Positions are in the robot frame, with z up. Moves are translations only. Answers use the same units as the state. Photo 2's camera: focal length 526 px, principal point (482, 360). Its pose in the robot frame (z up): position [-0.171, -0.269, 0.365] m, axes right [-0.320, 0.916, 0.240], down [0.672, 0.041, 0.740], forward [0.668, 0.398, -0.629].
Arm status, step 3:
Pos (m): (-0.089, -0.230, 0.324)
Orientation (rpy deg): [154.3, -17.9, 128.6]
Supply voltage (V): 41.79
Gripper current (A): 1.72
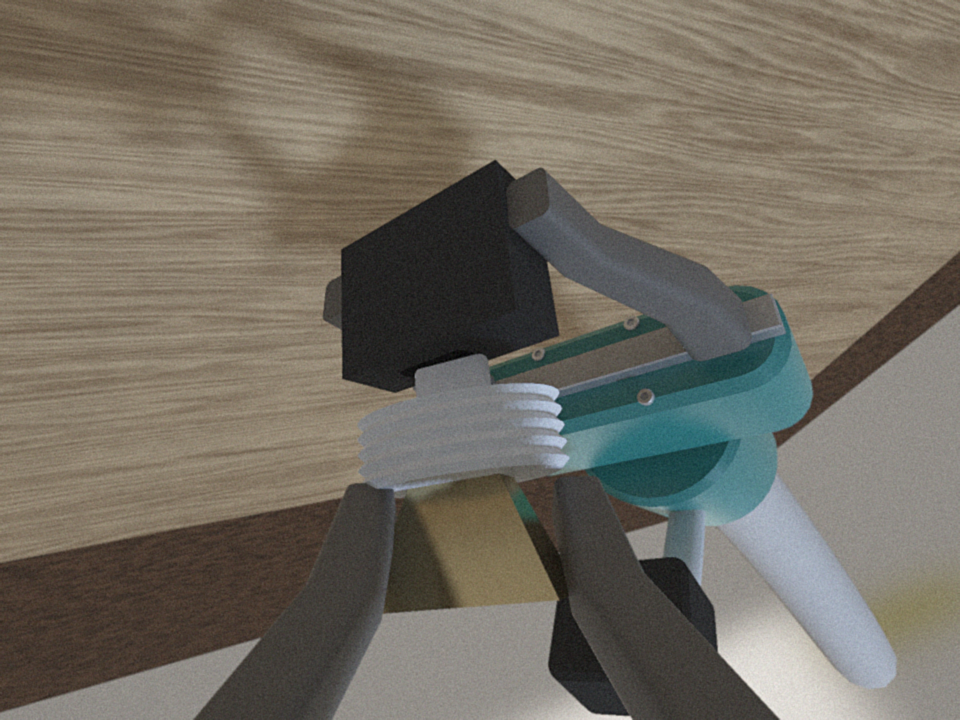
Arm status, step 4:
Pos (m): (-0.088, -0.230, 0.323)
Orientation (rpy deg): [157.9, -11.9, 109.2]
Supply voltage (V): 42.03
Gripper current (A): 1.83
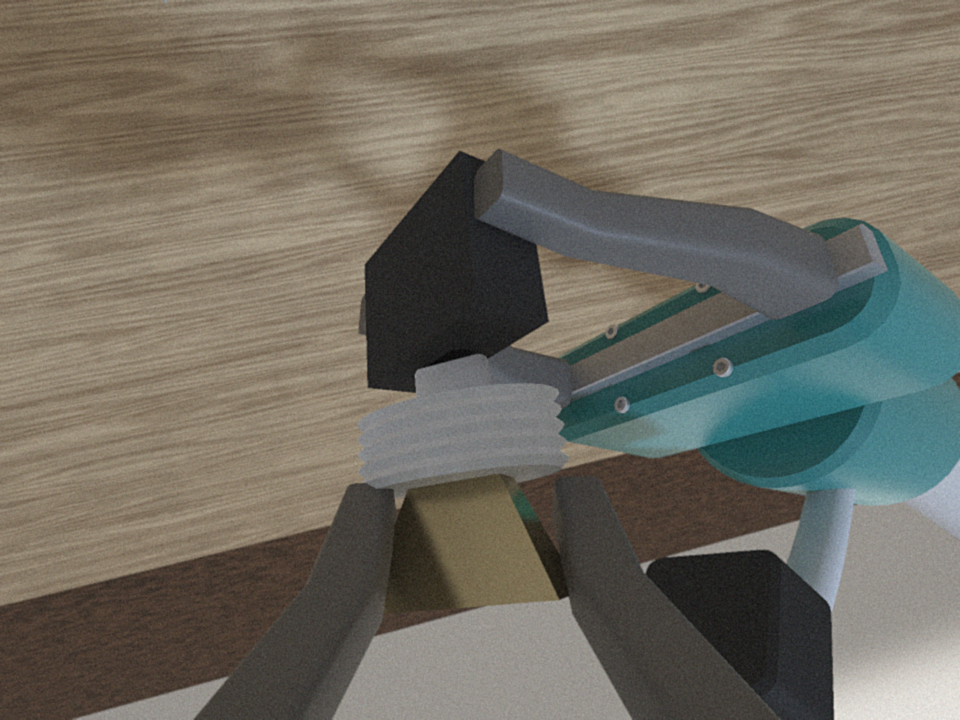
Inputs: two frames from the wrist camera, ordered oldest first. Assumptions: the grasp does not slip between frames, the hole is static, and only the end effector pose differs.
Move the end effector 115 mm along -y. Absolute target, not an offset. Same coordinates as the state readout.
(-0.088, -0.345, 0.323)
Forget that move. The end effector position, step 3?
(-0.089, -0.230, 0.324)
